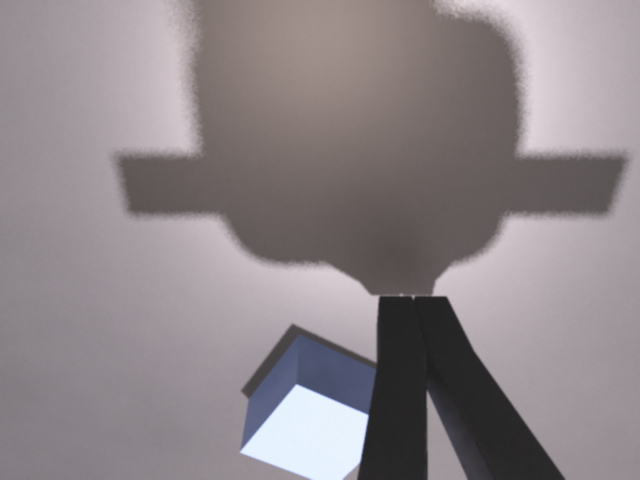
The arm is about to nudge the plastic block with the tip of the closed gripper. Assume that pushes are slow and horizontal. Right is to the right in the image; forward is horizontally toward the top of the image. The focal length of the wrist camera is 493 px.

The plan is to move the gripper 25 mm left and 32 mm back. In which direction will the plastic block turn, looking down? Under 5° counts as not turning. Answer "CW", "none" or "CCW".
CCW

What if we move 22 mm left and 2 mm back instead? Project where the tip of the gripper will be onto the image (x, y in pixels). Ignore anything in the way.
(333, 316)

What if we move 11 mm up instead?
(417, 338)
